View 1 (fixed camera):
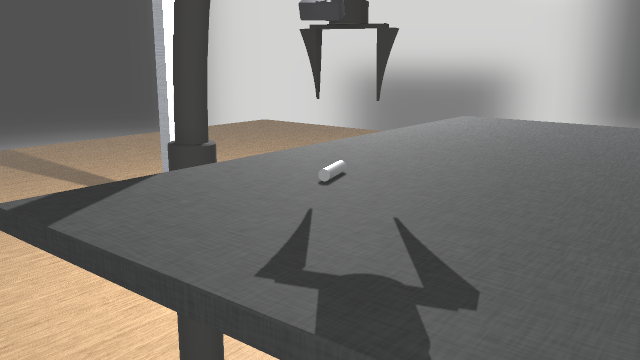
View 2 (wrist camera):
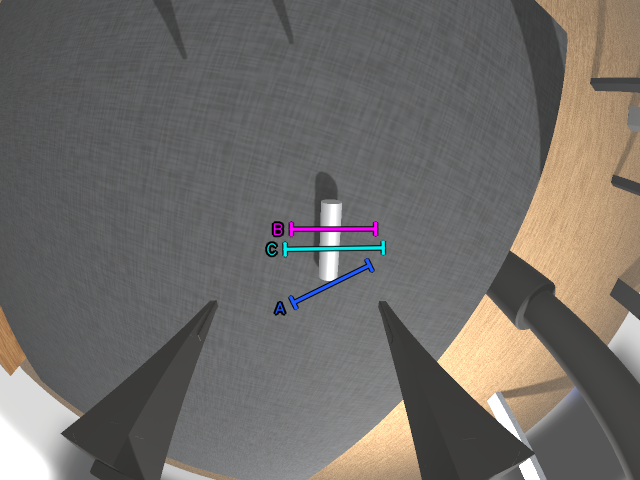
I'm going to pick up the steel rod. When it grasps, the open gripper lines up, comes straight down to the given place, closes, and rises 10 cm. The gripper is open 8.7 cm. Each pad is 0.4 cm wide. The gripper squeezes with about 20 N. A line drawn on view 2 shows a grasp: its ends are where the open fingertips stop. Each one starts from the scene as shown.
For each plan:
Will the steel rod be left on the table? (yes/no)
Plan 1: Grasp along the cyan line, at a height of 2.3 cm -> yes
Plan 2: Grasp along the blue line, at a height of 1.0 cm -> yes
